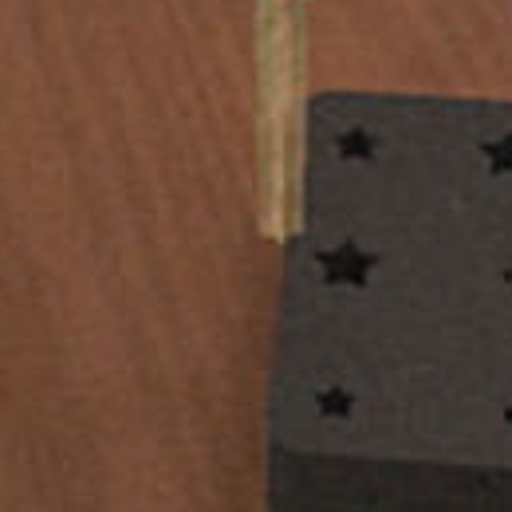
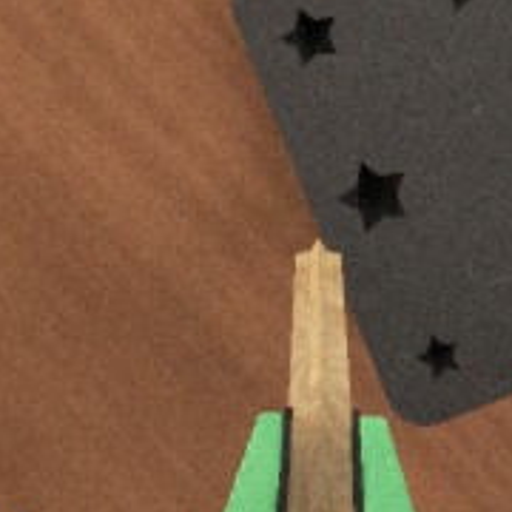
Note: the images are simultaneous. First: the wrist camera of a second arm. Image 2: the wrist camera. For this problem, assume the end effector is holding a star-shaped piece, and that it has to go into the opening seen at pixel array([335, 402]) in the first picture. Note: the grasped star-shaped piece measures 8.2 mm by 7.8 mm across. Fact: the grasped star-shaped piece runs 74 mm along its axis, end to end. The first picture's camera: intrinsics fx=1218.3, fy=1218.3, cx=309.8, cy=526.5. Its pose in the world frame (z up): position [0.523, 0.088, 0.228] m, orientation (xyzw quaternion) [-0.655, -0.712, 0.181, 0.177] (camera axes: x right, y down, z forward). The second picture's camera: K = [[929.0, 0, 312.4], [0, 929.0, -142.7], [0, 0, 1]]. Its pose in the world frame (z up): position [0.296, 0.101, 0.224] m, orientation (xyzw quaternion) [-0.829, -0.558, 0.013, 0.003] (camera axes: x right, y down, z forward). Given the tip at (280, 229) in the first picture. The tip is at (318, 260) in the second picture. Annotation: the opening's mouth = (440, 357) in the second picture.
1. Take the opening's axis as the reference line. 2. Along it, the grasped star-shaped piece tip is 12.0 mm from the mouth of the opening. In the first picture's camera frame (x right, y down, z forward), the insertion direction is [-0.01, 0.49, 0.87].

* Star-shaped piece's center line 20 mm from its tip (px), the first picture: (280, 150)
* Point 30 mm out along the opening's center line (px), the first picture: (341, 297)
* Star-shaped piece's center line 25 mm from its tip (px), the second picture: (318, 327)
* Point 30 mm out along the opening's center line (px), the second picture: (462, 453)
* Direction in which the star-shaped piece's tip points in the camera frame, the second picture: [0.00, 0.02, 1.00]
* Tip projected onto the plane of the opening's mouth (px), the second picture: (319, 235)
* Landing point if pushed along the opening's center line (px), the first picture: (280, 271)

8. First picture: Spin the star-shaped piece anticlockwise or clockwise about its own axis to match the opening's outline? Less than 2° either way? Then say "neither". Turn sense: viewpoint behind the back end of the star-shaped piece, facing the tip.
Anticlockwise

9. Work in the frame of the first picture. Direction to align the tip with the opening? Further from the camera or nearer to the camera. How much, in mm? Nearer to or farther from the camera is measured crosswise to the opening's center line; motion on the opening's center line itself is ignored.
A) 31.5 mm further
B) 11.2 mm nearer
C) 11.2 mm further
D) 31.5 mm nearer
D

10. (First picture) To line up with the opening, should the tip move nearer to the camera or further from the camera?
Nearer

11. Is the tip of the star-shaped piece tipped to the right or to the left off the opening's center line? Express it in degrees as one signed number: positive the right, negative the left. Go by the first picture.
-0.7

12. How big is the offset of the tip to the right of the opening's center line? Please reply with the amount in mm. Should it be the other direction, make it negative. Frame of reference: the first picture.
-11.1

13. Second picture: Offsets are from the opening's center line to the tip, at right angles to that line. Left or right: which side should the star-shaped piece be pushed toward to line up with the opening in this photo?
right

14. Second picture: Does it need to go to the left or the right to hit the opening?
right
